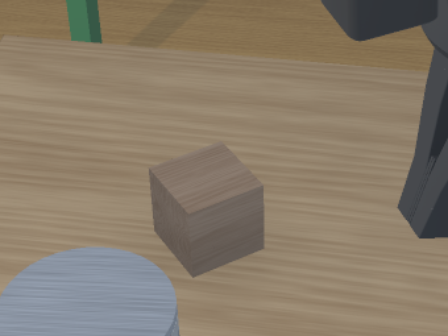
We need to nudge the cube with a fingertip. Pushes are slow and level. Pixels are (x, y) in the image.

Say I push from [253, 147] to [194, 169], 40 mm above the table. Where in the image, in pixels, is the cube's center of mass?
[207, 208]

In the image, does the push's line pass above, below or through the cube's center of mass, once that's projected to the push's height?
Above it

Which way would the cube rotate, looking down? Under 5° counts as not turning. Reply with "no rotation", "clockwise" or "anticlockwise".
anticlockwise
